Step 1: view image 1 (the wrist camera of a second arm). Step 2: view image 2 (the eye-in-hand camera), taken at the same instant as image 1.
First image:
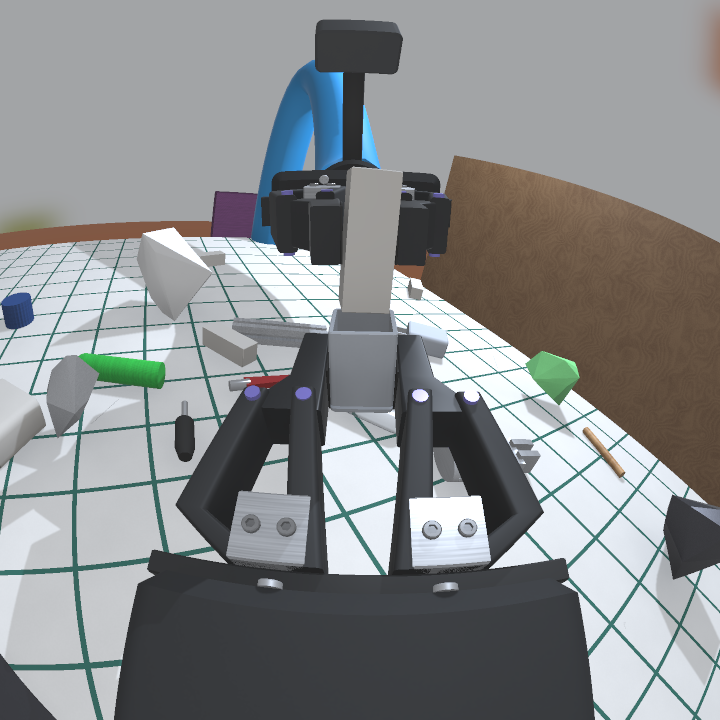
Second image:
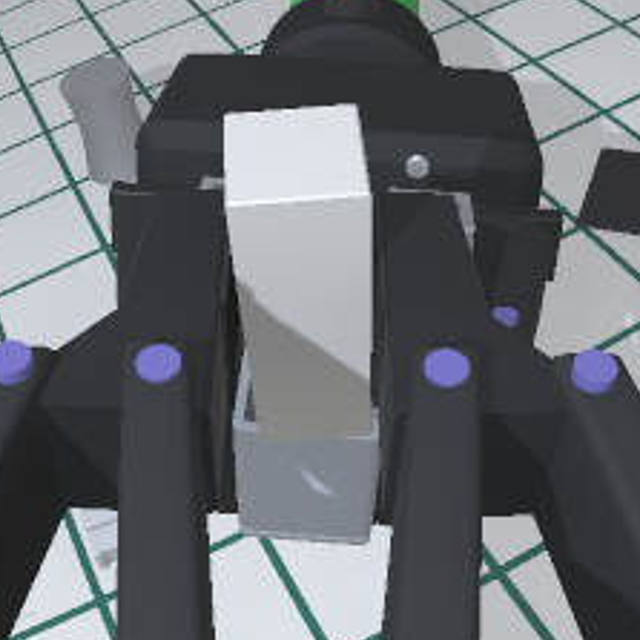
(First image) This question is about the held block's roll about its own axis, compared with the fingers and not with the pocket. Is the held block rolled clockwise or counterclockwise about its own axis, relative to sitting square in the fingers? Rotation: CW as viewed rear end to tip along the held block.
Counterclockwise
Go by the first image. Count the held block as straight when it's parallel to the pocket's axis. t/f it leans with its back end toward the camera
false
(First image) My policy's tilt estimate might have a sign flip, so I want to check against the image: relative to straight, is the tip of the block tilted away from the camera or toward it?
The tip is tilted toward the camera.
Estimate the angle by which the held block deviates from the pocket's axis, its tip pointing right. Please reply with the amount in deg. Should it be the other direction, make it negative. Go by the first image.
-3.5
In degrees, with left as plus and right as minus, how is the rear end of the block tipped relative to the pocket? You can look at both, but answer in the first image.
-3.5°
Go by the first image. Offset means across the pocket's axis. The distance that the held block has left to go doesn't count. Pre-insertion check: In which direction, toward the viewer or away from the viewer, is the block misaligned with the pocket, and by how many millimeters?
Away from the viewer, 5.7 mm
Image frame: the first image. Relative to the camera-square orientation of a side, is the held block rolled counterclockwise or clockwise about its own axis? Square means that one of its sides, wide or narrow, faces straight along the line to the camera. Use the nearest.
Counterclockwise
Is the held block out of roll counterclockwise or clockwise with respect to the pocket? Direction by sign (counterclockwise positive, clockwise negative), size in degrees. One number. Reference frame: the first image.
+8.0
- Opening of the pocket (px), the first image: (363, 319)
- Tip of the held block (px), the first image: (362, 306)
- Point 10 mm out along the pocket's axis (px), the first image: (363, 290)
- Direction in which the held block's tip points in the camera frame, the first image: [-0.07, 0.90, 0.42]
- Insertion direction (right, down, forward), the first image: [-0.01, 0.88, 0.48]
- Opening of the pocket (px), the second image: (313, 375)
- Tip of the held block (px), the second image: (312, 395)
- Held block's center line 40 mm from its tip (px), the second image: (296, 185)
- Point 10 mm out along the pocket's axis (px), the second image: (314, 329)
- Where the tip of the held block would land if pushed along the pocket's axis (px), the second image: (312, 406)
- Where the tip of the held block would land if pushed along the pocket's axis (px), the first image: (362, 313)
